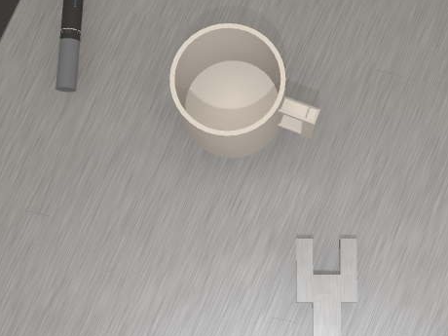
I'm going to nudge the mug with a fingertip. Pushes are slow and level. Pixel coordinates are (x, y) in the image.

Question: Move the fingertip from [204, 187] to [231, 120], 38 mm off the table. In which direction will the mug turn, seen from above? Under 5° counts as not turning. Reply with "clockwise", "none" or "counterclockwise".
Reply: none
